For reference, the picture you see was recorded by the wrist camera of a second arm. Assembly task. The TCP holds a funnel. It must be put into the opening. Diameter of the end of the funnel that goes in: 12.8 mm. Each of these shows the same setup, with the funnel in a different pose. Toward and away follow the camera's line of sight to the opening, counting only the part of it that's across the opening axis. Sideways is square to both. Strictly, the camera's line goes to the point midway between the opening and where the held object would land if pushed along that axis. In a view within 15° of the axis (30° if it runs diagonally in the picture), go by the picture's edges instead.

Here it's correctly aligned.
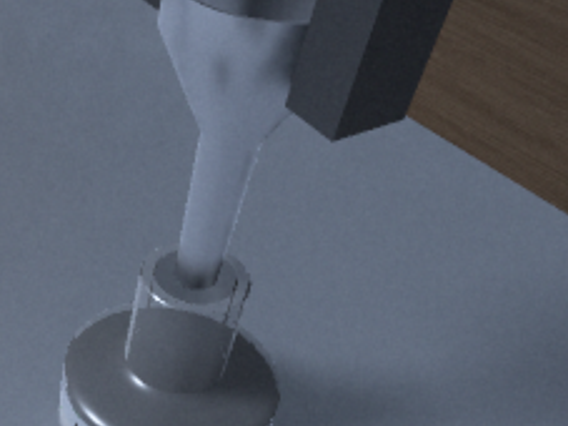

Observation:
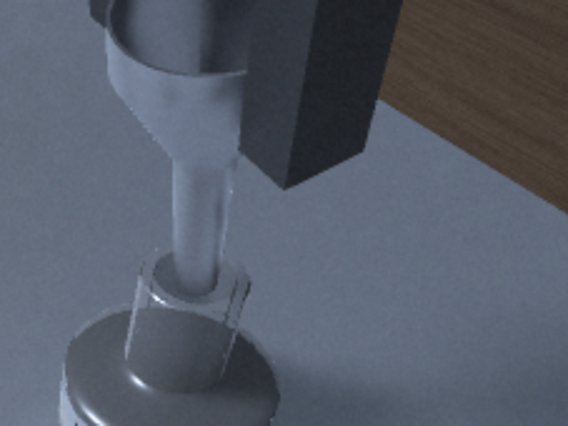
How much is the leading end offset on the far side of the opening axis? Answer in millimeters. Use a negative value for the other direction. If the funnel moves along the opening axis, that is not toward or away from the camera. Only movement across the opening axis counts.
-3.0

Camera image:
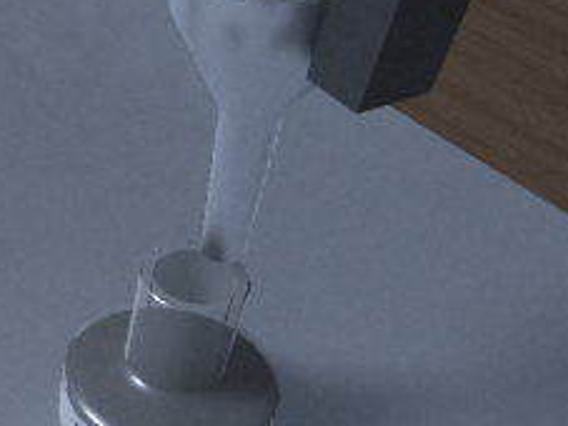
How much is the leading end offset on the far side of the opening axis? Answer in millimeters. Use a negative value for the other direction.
+3.4
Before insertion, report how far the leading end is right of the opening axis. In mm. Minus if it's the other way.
+4.6
